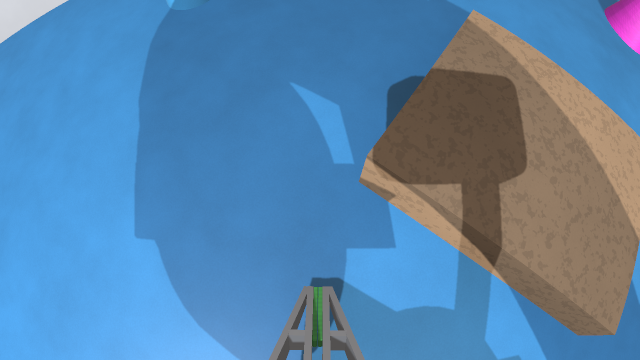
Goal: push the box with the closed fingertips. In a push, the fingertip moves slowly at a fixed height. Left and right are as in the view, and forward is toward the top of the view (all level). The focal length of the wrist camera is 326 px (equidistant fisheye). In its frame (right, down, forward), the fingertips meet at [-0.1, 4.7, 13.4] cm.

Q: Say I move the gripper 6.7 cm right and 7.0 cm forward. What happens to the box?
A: It slides, and turns clockwise by about 15° (seen from above).
